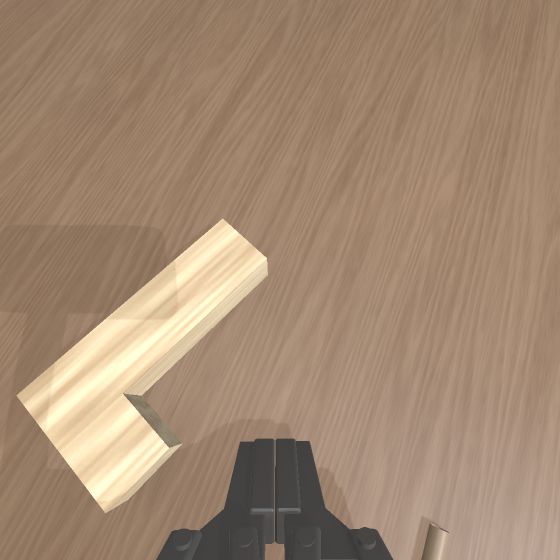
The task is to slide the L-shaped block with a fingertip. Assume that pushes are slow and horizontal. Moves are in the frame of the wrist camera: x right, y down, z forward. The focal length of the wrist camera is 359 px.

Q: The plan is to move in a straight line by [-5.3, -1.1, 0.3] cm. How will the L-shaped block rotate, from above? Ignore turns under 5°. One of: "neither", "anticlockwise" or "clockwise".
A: clockwise
